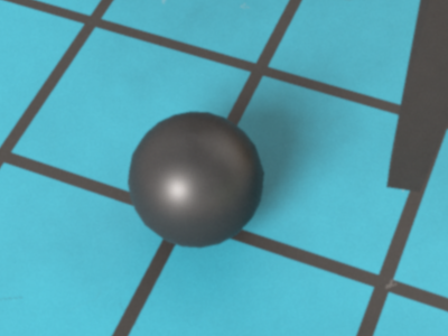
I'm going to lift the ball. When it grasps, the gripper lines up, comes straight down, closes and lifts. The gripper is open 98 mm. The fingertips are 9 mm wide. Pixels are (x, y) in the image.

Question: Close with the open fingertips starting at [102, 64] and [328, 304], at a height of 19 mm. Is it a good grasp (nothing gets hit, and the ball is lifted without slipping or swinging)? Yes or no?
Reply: Yes
